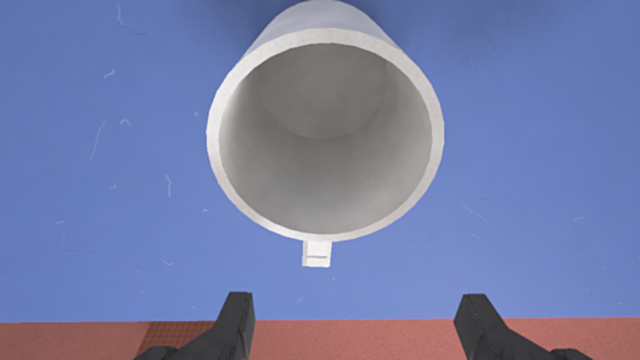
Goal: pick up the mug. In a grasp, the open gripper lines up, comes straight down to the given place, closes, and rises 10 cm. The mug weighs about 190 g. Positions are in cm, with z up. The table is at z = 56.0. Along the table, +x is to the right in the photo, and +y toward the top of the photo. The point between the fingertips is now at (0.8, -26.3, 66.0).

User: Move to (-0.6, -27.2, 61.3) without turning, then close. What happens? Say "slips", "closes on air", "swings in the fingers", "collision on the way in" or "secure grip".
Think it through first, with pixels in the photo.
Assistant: Open fingertips: (242, 235) and (389, 236)
Their height above the table: 5.3 cm
Way in: clear.
The fingers overlap it by 1.9 cm from their tips.
Width at the pads: 1.1 cm
Once gripped, the pads press on it head-on.
Weight: about 190 g
Center of mass: (322, 115), 5.2 cm horizontally from the middle of where it's gripped
The pads can hold that.
Answer: secure grip

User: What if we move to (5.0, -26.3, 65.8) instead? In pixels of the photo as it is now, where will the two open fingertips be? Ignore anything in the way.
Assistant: (373, 299) and (571, 301)

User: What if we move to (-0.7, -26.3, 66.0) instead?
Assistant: (209, 307) and (412, 308)
